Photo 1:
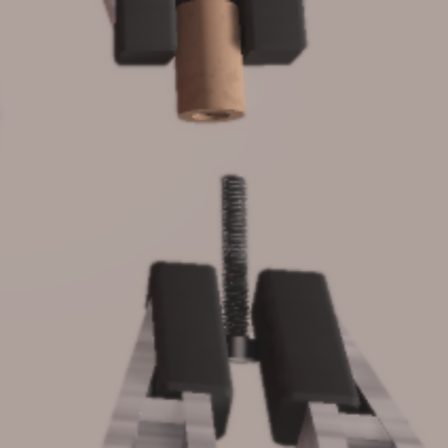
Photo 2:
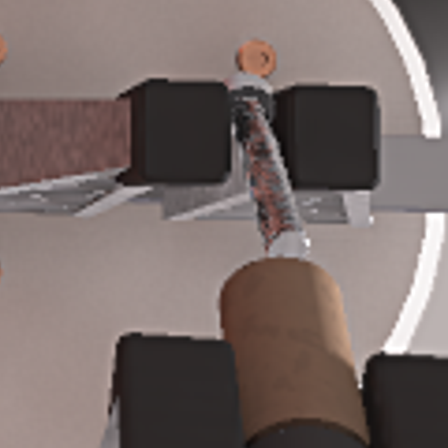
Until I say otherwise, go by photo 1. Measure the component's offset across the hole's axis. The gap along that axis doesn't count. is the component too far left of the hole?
no
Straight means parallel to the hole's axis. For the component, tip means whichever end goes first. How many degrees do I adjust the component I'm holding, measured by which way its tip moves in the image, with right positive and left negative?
-2.7°
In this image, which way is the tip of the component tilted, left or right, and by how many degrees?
Right, 2.7 degrees
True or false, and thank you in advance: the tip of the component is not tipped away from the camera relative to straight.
False
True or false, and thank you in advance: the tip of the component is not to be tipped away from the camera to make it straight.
True
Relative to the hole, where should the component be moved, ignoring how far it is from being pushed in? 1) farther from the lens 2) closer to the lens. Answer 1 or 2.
1
